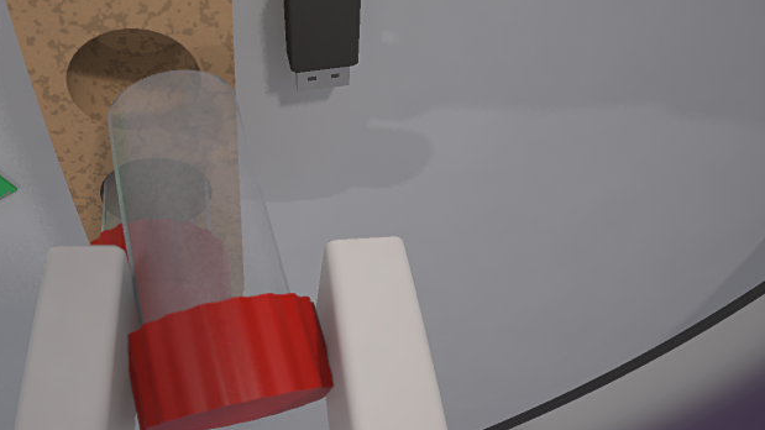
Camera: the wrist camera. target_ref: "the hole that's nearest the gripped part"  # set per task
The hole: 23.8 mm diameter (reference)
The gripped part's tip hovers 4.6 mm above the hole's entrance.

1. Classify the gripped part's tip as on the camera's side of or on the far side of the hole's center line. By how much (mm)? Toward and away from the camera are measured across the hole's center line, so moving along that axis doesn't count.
1.4 mm to the far side

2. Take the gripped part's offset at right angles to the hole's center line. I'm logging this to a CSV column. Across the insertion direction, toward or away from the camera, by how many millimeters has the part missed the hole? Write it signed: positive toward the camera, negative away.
-1.4

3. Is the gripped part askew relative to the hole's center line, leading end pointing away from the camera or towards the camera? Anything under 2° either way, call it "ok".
towards

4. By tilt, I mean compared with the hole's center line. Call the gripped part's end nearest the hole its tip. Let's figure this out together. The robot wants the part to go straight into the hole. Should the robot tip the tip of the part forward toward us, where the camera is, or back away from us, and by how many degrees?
Back away from us, 10.6 degrees.

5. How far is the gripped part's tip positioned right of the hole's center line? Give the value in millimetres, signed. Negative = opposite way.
6.6

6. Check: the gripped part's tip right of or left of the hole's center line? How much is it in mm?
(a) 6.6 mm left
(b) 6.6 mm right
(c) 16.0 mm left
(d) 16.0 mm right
b

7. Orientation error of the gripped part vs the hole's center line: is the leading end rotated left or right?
left

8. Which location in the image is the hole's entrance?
(133, 83)

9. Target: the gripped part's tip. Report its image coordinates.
(171, 107)

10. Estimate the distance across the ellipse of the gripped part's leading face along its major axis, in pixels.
116

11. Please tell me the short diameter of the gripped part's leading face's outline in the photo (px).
67

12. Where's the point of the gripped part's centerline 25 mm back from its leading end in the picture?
(199, 240)

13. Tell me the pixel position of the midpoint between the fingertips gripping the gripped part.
(226, 280)

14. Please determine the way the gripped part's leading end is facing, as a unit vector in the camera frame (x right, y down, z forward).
[-0.23, -0.83, 0.51]

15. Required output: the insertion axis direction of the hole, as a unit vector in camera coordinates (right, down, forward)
[-0.10, -0.72, 0.69]

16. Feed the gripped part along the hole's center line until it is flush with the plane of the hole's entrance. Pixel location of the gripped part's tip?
(171, 89)

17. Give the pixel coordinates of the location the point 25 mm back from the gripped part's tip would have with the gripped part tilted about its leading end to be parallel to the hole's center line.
(174, 226)

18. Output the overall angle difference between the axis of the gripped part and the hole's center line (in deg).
13.9
